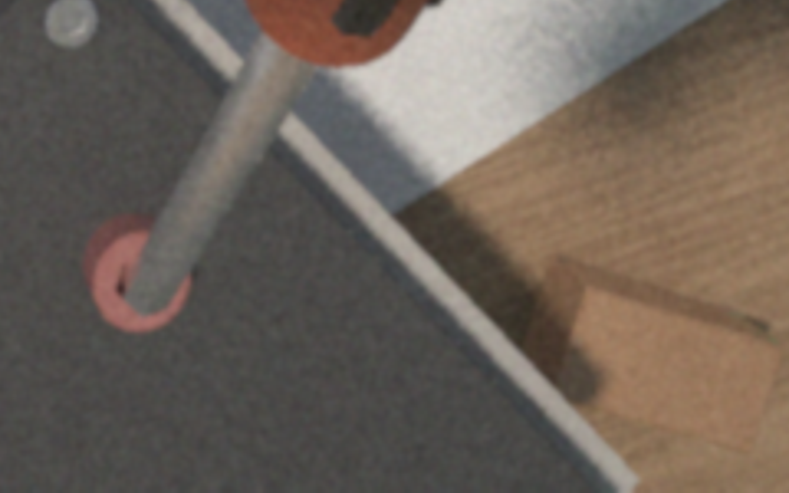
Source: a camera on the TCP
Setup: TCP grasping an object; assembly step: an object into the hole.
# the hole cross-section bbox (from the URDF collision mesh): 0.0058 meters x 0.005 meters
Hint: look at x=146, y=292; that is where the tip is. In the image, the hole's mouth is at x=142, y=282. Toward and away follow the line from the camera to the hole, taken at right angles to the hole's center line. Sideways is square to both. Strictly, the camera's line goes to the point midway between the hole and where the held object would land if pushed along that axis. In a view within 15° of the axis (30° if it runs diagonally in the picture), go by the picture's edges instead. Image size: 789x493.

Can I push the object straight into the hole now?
No. Swing the object's rear end 17° left and 30° away from the camera, pivoting on its tip. Then slide it straight in.
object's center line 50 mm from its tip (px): x=259, y=100
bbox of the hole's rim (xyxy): [115, 255, 169, 310]
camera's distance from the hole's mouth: 22.6 cm
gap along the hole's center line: 4.2 mm
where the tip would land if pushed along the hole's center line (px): x=139, y=279
